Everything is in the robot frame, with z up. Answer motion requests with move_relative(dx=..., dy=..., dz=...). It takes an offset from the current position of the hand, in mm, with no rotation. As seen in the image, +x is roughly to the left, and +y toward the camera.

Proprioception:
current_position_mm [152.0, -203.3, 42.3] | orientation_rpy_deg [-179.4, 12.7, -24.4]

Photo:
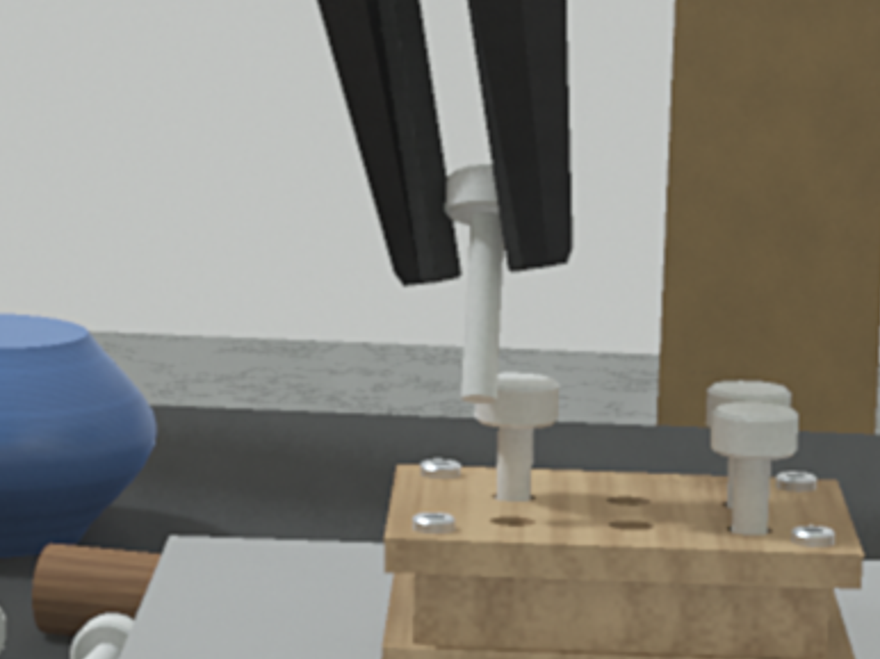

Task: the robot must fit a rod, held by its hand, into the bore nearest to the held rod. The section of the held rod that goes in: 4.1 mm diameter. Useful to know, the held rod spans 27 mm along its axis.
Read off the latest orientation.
[-179.4, 12.7, -24.4]
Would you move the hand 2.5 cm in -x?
move_relative(dx=-25.0, dy=0.0, dz=0.0)
